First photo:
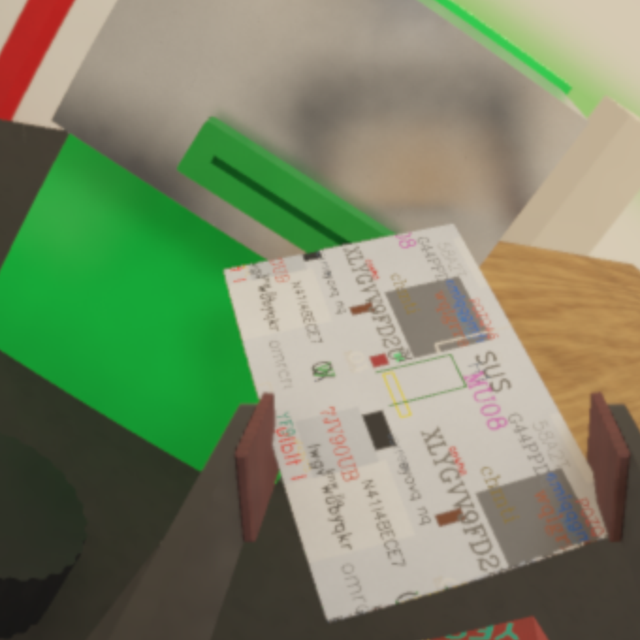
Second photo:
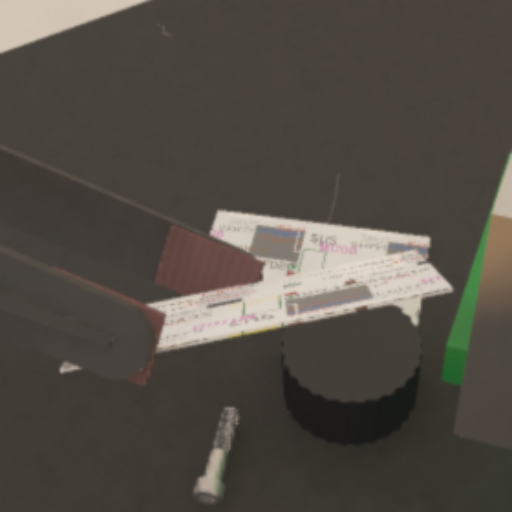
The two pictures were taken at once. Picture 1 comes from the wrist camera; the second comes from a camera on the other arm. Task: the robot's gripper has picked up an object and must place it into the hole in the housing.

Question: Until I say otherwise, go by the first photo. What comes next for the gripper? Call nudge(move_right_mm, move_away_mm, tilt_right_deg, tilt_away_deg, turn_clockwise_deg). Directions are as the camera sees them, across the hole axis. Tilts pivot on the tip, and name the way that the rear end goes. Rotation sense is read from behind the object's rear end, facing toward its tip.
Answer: nudge(-8.2, -0.7, -24, -17, 37)

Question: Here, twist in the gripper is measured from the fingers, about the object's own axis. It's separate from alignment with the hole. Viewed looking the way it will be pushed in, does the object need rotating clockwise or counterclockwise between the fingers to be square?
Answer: counterclockwise

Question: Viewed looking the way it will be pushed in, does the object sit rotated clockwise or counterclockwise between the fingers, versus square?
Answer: clockwise

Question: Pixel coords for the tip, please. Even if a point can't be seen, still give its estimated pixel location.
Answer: [341, 247]

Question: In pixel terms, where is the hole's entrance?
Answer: [311, 222]

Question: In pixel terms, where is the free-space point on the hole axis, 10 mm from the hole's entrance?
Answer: [306, 236]

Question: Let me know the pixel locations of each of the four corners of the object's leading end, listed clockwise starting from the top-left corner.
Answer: [230, 268], [447, 224], [447, 227], [230, 271]

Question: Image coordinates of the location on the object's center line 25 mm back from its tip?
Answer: [373, 324]

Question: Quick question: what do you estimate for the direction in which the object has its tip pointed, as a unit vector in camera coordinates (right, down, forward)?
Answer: [-0.34, -0.65, 0.68]

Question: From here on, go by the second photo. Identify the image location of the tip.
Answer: [433, 268]

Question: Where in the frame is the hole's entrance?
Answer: [477, 260]

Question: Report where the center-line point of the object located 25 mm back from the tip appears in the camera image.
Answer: [332, 288]

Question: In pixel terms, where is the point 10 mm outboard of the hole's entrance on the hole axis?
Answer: [438, 251]

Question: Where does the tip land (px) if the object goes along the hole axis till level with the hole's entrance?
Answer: [471, 277]

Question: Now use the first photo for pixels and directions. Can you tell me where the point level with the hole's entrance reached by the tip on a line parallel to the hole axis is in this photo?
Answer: [344, 233]

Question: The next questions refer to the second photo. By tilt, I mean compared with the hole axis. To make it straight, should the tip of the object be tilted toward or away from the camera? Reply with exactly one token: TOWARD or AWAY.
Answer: TOWARD
